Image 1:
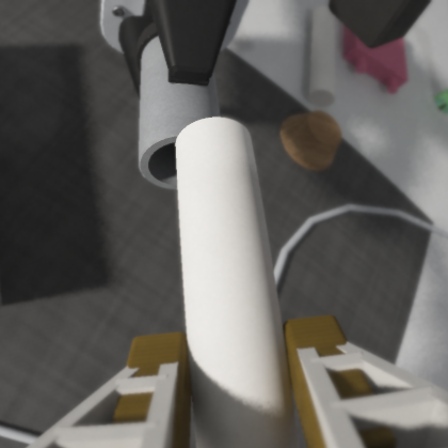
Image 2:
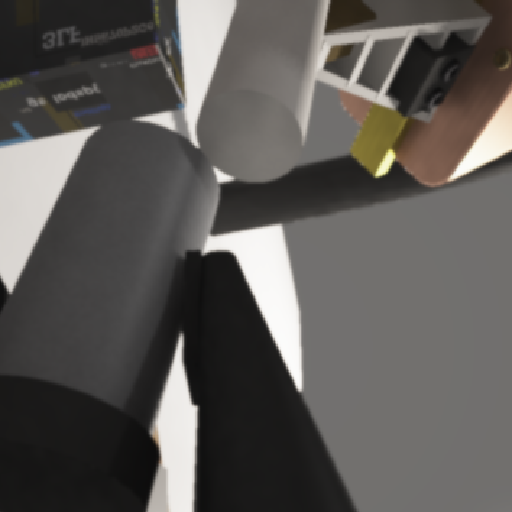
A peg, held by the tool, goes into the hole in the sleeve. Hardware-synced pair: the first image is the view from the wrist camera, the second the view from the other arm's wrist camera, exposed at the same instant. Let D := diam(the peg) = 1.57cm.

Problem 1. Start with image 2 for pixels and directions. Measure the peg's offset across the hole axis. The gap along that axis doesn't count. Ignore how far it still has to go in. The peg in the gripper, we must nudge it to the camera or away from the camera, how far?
Away from the camera, 8.5 mm.
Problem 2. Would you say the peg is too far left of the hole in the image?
No
